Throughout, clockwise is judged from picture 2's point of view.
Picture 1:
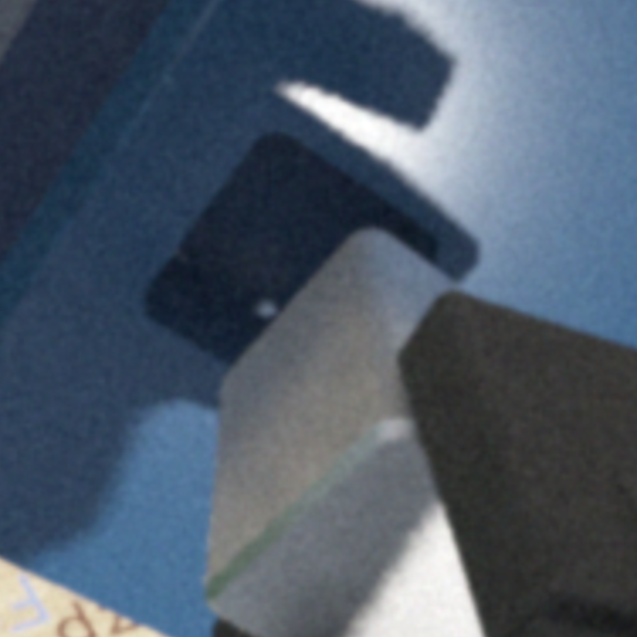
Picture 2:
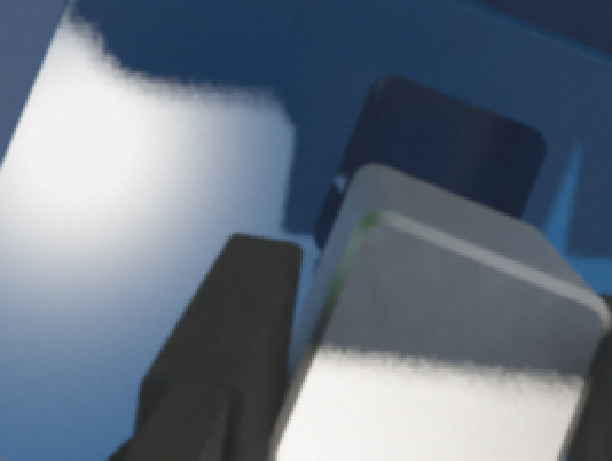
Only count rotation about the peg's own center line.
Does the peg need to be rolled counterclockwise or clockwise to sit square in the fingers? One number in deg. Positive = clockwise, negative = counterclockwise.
-13
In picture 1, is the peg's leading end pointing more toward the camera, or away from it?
Away
